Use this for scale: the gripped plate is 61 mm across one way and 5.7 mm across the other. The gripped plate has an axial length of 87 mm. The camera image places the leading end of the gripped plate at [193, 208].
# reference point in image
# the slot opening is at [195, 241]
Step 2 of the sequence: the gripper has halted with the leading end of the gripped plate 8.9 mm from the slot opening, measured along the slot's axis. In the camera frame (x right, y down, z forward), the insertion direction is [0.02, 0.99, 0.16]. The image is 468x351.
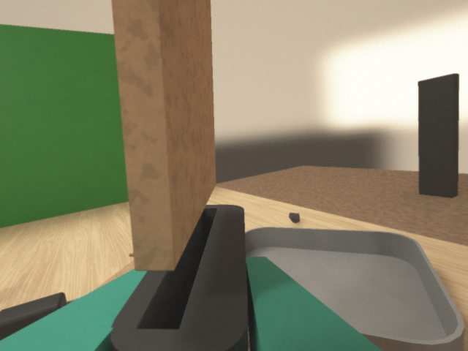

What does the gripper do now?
It's lined up and straight, so push it straight in.
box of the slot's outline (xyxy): [137, 207, 217, 328]
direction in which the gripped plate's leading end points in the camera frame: [0.02, 0.99, 0.16]
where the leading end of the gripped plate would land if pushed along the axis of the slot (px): [195, 241]
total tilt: 0°
